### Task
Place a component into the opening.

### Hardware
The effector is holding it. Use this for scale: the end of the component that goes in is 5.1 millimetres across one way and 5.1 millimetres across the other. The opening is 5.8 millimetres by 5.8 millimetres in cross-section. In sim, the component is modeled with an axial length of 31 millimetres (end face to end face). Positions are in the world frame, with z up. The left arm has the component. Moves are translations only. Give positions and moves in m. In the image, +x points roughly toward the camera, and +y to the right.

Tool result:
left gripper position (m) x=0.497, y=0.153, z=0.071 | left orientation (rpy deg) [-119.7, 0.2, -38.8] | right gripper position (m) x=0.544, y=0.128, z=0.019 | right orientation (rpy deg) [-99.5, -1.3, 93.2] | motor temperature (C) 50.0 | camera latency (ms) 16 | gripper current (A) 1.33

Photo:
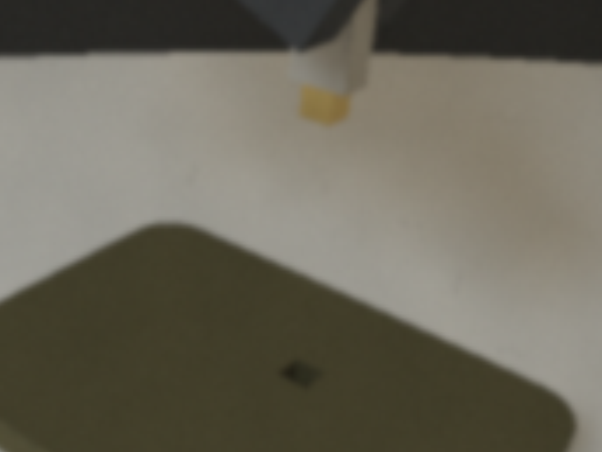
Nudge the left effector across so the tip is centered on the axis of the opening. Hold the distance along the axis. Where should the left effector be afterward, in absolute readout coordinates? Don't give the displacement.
x=0.494, y=0.155, z=0.071
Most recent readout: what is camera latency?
16 ms
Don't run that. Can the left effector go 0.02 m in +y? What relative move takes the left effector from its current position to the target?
x=0.000, y=0.020, z=0.000
